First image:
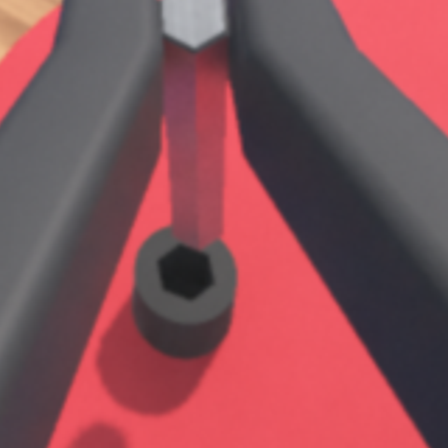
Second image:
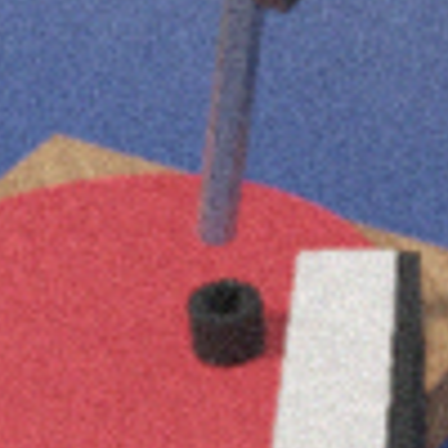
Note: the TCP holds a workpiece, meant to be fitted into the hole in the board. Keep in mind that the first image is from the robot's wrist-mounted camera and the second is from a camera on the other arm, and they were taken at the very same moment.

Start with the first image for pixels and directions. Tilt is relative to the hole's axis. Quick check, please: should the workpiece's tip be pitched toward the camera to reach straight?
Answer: Yes

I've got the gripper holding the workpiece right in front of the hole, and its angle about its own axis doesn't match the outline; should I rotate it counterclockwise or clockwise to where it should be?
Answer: Rotate it 7° counterclockwise.

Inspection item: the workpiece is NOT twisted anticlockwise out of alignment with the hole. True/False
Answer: True

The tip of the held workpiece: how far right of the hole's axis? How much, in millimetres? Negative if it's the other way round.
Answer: 0.7

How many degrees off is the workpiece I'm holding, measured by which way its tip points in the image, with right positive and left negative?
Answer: 2°

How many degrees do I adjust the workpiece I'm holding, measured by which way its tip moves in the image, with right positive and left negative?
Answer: -2°

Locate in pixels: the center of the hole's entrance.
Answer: (185, 272)

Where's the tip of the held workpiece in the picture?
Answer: (196, 221)

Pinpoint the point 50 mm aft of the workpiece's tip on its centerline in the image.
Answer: (193, 34)

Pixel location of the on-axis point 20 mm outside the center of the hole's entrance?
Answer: (195, 176)

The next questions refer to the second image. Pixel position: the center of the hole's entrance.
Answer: (224, 301)

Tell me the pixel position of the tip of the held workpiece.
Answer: (215, 239)

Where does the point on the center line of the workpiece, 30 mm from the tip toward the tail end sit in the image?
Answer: (237, 57)

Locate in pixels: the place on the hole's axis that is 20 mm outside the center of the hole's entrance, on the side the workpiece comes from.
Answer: (212, 193)

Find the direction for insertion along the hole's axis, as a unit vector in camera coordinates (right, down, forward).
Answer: [0.04, 0.81, 0.59]

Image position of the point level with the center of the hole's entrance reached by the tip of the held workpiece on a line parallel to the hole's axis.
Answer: (222, 299)

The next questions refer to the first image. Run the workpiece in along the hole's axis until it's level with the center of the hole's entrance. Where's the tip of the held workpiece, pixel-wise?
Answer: (191, 273)

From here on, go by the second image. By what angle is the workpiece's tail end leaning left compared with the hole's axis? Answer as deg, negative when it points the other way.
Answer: -12

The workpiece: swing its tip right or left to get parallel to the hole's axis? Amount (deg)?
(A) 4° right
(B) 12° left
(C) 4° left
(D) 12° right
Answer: D
